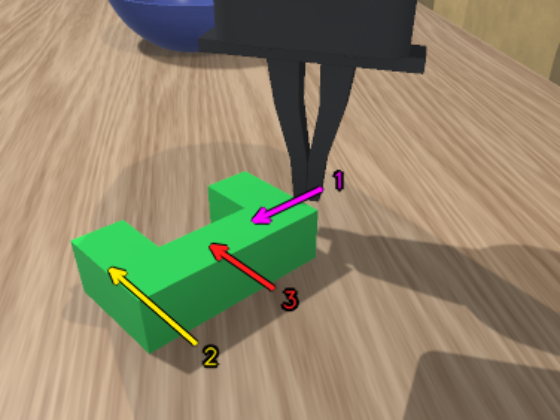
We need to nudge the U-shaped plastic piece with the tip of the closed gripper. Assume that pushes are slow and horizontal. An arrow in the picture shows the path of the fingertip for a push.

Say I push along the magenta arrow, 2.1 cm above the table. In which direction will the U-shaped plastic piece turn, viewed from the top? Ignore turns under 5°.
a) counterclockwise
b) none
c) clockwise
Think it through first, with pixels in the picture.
The push goes from [320, 189] to [255, 220].
In the picture, it goes mostly left.
The center of mass is at [209, 253]. Projected to the push's height, it's at [208, 237].
The push's line passes through the center of mass.
Pushing left, through the center of mass, slides it with almost no turn.
Answer: b
